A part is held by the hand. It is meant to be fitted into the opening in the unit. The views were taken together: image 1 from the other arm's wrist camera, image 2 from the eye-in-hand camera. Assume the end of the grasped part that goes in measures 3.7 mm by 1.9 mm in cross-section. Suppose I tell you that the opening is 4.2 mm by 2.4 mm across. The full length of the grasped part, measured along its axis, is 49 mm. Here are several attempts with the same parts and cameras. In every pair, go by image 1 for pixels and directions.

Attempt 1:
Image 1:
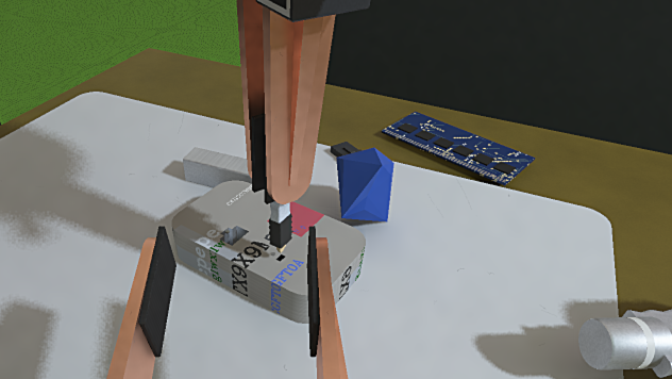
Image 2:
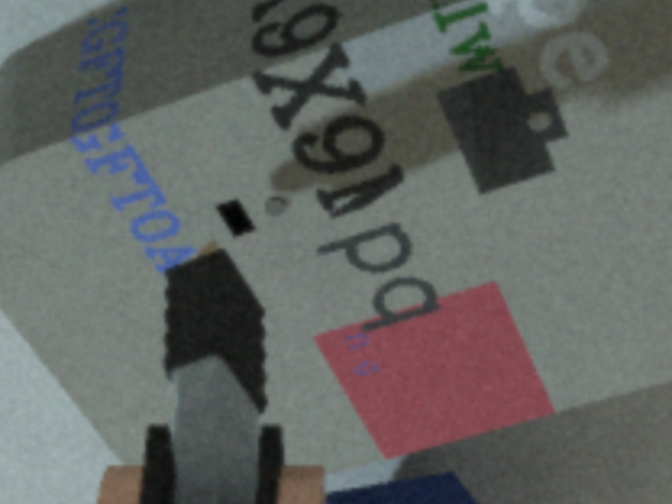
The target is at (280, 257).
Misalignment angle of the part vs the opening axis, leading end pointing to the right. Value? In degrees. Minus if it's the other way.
1.6
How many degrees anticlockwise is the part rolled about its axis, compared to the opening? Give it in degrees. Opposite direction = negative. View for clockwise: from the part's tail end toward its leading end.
1.1
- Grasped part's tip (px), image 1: (281, 251)
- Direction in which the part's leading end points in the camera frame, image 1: [0.01, 0.74, 0.67]
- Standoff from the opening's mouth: 5.4 mm

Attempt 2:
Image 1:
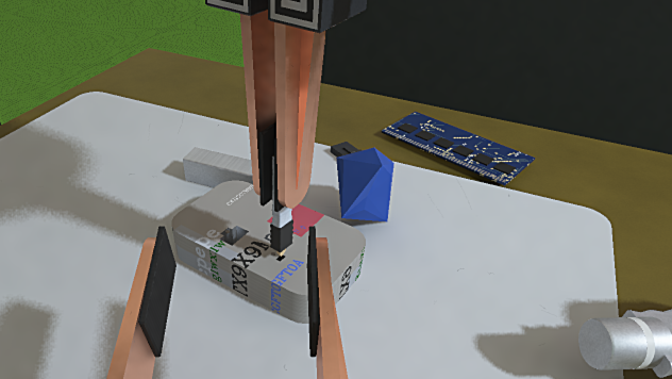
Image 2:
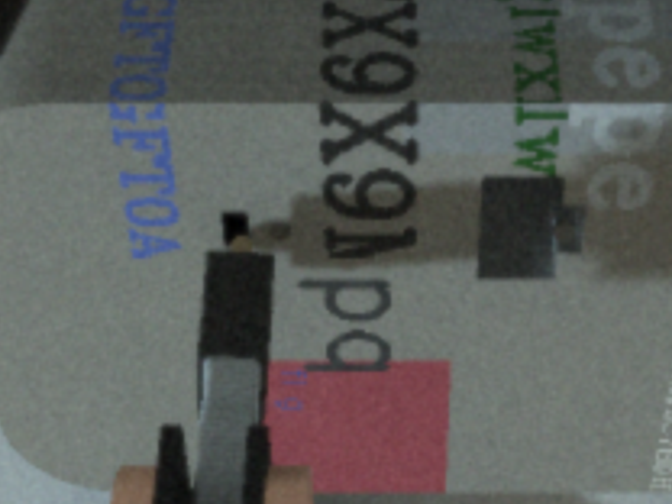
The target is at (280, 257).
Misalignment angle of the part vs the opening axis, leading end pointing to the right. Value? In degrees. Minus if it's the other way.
0.0
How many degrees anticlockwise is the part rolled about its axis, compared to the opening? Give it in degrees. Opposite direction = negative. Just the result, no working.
-5.0
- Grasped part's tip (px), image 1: (281, 254)
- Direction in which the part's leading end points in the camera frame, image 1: [-0.02, 0.72, 0.69]
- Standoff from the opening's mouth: 0.6 mm

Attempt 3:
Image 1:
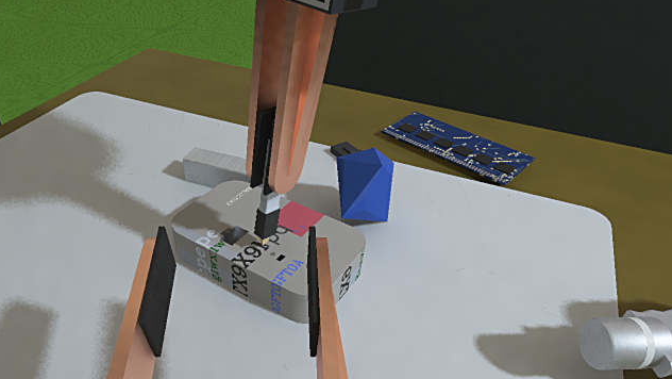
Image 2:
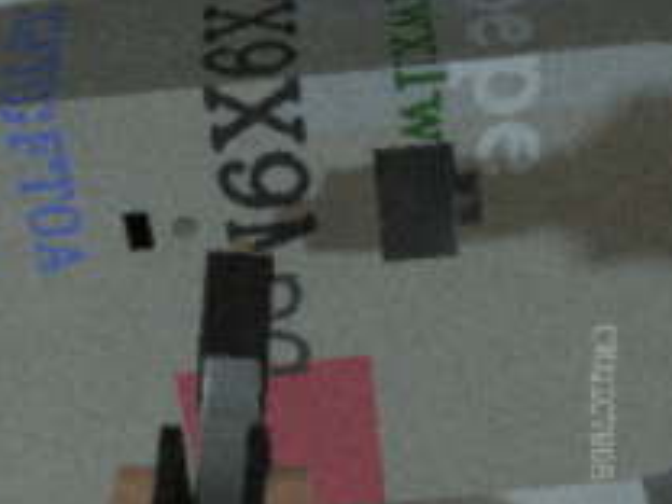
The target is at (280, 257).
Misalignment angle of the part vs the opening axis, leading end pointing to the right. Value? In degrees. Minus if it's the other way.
-7.3
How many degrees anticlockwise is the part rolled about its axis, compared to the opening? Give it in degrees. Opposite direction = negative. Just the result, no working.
-9.5
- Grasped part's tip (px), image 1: (263, 243)
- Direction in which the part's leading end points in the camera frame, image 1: [-0.15, 0.76, 0.64]
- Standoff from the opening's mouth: 3.0 mm

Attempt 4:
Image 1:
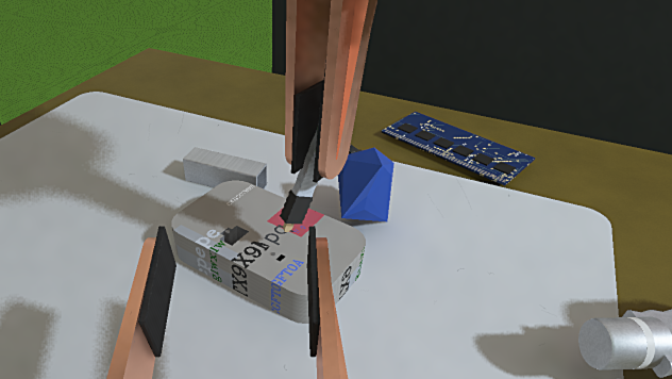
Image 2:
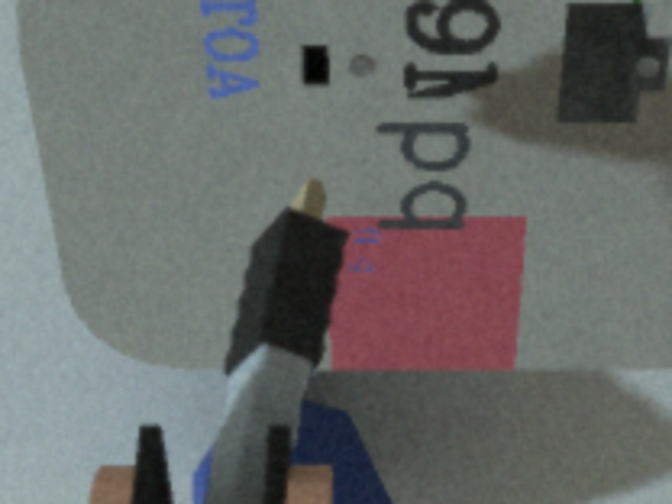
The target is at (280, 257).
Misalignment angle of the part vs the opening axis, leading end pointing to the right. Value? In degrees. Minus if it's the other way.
-19.0
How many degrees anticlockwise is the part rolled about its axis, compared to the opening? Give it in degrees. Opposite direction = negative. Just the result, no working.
-27.9
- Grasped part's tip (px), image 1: (286, 231)
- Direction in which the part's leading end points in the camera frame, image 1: [-0.35, 0.78, 0.51]
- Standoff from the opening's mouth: 12.5 mm

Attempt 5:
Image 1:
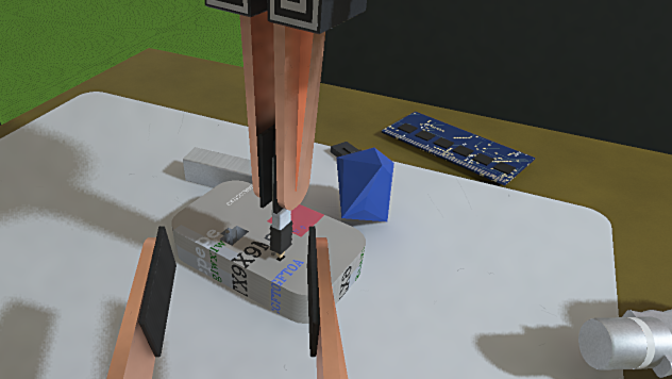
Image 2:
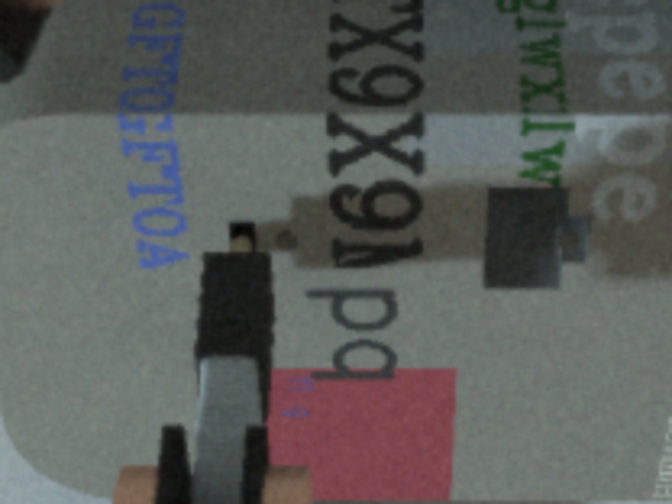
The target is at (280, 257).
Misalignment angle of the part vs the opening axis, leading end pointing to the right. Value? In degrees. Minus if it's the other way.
0.0
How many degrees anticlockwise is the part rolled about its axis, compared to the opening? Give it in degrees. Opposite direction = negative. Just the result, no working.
0.0
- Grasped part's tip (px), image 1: (280, 256)
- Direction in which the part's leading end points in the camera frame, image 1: [-0.02, 0.72, 0.69]
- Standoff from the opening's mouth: 0.7 mm
